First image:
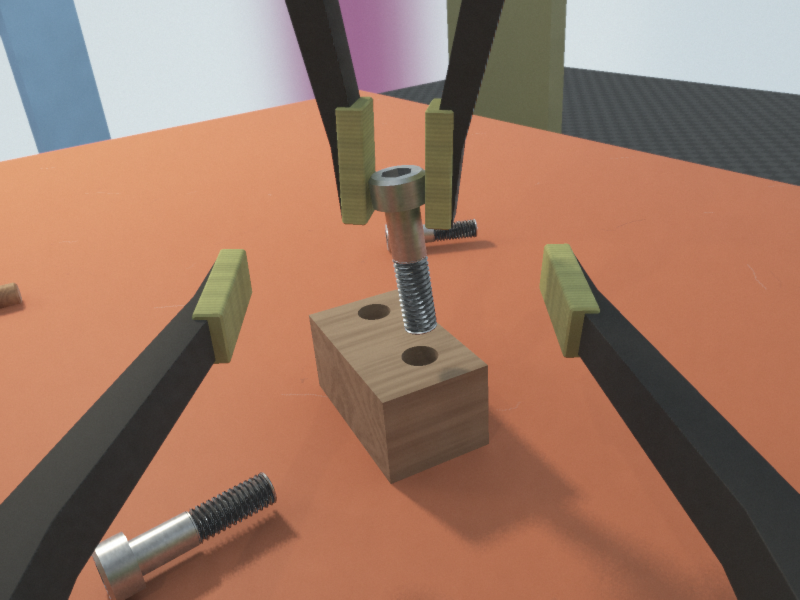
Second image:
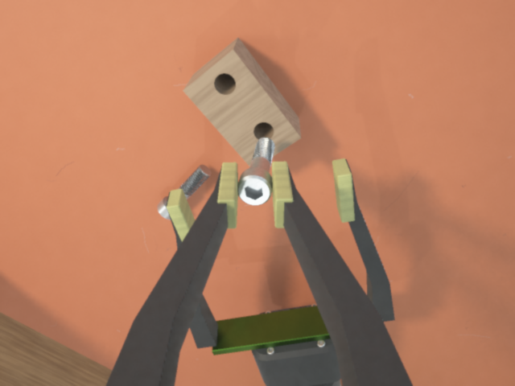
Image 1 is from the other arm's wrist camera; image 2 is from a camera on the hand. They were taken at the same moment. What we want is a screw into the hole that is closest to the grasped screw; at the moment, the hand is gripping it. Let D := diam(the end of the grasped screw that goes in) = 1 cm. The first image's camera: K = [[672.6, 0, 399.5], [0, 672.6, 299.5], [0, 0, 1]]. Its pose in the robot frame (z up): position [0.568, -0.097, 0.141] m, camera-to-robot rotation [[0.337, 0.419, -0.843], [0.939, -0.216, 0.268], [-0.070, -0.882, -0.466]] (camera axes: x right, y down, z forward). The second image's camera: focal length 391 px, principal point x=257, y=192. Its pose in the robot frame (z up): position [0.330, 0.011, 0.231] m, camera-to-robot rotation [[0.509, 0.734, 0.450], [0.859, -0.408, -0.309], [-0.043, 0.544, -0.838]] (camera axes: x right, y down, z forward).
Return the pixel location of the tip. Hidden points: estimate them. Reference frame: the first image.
x=420, y=327
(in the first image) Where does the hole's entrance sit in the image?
x=419, y=355
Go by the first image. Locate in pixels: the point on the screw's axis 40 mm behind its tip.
x=400, y=197
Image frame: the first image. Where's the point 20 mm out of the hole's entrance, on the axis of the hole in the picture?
x=415, y=298
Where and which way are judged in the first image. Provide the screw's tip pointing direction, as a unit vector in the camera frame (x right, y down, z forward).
[0.15, 0.88, 0.44]
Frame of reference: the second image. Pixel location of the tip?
x=265, y=145
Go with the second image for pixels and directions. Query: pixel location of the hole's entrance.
x=263, y=131
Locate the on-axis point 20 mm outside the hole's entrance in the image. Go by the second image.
x=262, y=147
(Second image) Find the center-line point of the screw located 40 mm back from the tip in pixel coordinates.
x=255, y=183
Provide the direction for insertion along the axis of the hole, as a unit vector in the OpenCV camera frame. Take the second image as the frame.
[0.04, -0.54, 0.84]
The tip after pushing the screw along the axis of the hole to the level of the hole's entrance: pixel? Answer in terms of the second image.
x=266, y=136
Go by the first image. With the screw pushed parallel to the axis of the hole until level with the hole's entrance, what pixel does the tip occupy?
x=423, y=360
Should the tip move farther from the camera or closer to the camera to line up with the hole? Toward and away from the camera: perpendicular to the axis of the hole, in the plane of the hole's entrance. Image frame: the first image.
Farther
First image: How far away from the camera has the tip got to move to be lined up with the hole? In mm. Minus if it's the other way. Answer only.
+2.8
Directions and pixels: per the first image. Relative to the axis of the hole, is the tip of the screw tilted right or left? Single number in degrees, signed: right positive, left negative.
+5
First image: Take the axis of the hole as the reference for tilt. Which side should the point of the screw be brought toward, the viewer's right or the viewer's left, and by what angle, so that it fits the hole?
The viewer's left, 5°
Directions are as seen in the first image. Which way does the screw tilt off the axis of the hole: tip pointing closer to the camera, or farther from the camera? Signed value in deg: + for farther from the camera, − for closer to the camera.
-1
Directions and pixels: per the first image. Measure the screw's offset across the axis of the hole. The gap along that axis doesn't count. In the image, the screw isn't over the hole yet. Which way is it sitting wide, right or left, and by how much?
Right, 0.9 mm
